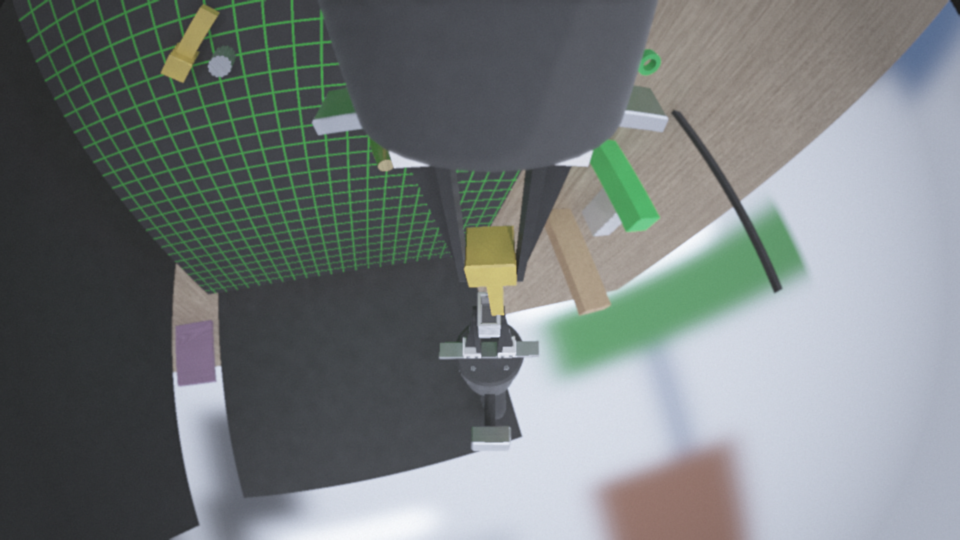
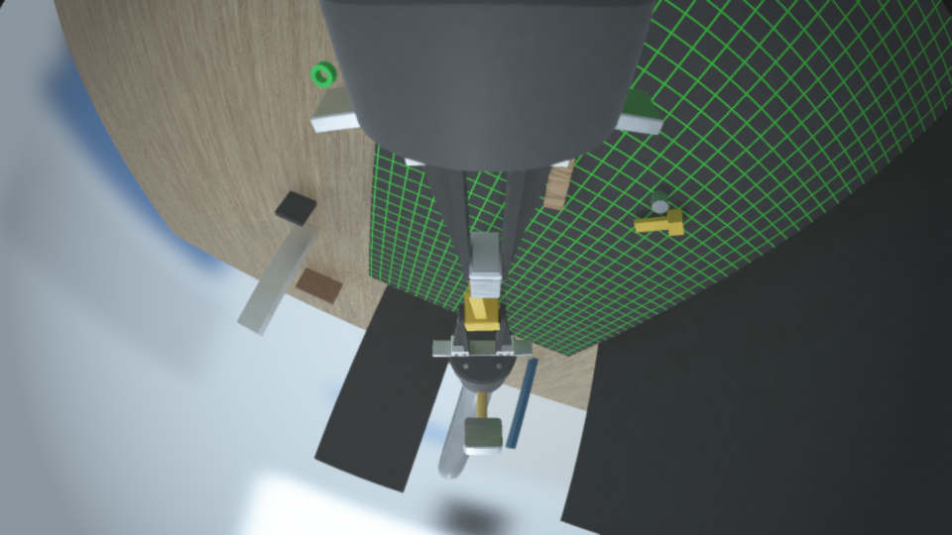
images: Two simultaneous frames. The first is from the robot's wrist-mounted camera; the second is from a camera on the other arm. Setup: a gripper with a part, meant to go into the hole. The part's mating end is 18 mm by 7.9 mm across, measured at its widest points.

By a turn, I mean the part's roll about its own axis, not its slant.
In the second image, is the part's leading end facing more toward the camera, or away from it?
toward
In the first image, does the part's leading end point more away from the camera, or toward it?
away
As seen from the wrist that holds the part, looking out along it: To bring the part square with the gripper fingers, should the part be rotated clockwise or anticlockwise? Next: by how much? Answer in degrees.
0°
